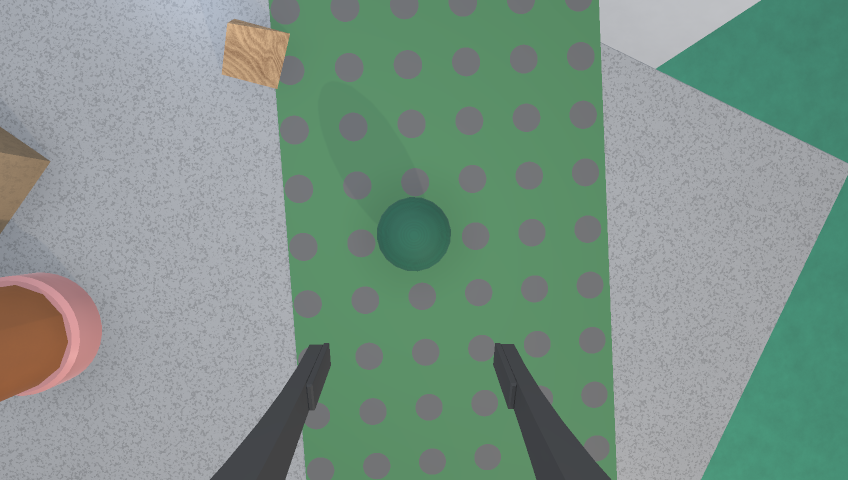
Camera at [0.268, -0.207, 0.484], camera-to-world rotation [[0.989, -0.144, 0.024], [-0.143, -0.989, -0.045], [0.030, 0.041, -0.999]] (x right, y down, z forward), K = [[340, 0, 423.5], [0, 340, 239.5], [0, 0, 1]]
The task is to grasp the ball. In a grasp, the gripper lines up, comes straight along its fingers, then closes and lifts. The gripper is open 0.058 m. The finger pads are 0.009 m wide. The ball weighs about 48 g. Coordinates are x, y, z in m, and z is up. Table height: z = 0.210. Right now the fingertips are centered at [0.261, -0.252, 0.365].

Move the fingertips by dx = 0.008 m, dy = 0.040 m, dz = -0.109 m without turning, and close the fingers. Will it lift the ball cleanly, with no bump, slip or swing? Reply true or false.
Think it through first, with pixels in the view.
Open fingertips: [373, 232] and [460, 233]
Their height above the table: 0.046 m
Way in: clear.
The fingers overlap it by 0.009 m from their tips.
They meet a corner or a slope.
That's too steep for friction to hold.
Answer: false

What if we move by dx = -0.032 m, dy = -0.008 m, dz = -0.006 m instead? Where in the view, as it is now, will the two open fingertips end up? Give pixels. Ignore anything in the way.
[252, 381] and [409, 380]

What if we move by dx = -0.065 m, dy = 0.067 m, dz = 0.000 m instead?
[107, 192] and [280, 194]

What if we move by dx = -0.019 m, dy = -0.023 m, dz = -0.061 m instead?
[329, 357] and [438, 357]

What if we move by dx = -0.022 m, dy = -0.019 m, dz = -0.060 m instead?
[322, 352] and [431, 352]

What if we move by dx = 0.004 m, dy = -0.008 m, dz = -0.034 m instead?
[361, 341] and [488, 341]

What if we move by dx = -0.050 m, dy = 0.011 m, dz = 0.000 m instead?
[181, 344] and [349, 344]

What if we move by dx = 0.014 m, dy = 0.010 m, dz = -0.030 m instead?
[374, 301] and [505, 301]

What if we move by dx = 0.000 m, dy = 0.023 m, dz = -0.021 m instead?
[334, 279] and [474, 280]
